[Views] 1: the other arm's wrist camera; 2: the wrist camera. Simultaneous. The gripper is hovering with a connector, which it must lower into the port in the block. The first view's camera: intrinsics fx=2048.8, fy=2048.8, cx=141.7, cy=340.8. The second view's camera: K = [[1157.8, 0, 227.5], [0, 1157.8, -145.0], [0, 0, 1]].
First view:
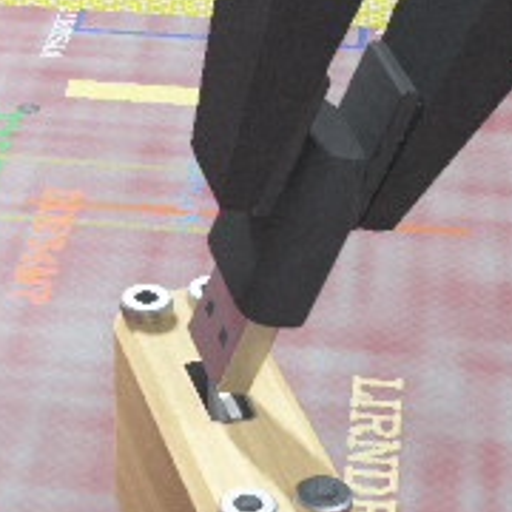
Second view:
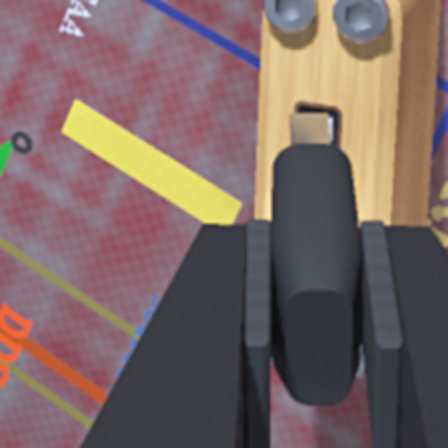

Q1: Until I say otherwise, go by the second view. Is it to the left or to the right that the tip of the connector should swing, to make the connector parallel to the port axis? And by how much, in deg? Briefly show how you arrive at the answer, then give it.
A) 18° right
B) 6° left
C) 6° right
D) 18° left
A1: Tip at (308, 158)
30 mm back along its center line: (317, 322)
If it were straight, that would be at (217, 275)
The difference has a component of 95.7 px to the right
At about 10.3 px/mm, that's 95.7 / 10.3 = 9.3 mm
Its back end leans asin(9.3 / 30) = 18° that way, so its tip points to the left
Answer: A
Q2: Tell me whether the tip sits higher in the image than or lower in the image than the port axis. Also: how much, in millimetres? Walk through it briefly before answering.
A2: Tip at (308, 158), port at (315, 157)
Gap along the axis ≈ 3.3 mm
Pushed straight in, it lands at (316, 148)
Its miss has a component of 8.7 px toward the top of the picture
Scale that way ≈ 7.91 px/mm
Offset = 8.7 / 7.91 = 1.1 mm
Answer: Higher, 1.1 mm
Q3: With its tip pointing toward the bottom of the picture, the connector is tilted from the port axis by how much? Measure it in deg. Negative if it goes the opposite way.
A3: -7
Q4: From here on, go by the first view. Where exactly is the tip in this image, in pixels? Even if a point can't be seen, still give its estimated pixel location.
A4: (216, 361)
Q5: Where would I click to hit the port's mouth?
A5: (217, 389)
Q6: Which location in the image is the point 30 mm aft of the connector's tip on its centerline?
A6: (314, 153)
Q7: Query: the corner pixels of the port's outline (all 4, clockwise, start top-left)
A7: (182, 363), (223, 357), (254, 417), (211, 423)
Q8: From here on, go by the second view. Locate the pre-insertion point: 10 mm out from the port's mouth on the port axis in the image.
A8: (291, 189)
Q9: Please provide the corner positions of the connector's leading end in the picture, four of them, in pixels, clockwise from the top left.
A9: (289, 112), (328, 112), (327, 203), (289, 203)
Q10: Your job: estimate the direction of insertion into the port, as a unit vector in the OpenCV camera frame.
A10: [0.35, -0.13, 0.93]
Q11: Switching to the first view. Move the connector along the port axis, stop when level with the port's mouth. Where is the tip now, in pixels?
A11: (215, 384)
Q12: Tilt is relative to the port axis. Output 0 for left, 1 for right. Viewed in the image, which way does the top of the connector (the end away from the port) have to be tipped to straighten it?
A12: 0
